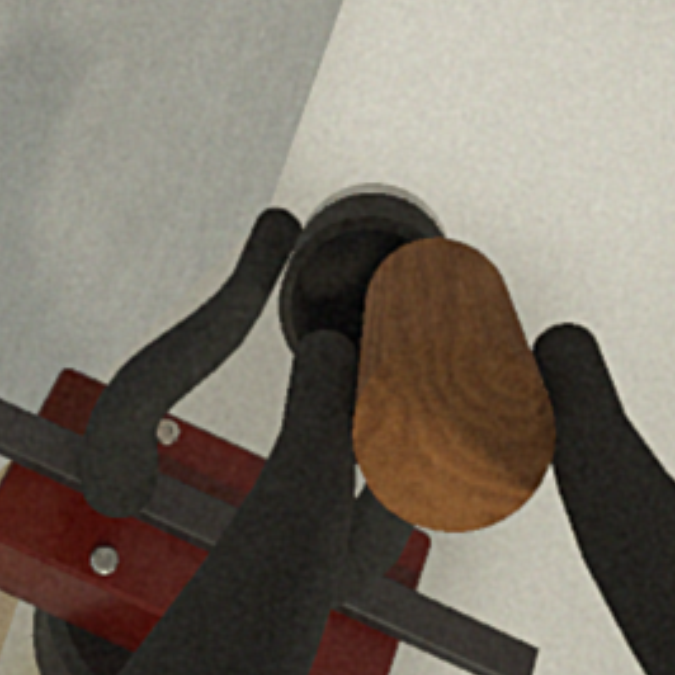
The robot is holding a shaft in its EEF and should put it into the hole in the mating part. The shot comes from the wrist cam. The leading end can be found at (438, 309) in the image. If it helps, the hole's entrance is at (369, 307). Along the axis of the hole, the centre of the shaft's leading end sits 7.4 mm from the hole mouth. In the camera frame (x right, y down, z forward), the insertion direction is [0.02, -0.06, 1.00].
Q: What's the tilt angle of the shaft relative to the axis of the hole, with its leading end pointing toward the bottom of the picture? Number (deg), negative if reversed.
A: 0

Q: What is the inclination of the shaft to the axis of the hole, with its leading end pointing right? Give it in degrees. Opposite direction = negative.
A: 0

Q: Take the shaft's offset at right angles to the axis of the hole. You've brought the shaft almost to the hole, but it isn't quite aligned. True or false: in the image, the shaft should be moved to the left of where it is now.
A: True

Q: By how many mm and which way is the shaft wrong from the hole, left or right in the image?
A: 8 mm right

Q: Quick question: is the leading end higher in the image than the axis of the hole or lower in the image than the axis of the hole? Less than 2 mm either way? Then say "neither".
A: neither

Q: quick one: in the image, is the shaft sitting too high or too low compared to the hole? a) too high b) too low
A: a

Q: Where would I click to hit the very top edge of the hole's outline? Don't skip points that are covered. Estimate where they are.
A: (369, 229)

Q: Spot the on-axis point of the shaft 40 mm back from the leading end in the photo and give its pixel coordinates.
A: (453, 426)

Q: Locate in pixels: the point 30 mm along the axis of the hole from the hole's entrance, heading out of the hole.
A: (362, 382)

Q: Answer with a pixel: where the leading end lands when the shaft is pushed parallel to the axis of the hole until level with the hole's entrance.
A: (436, 294)
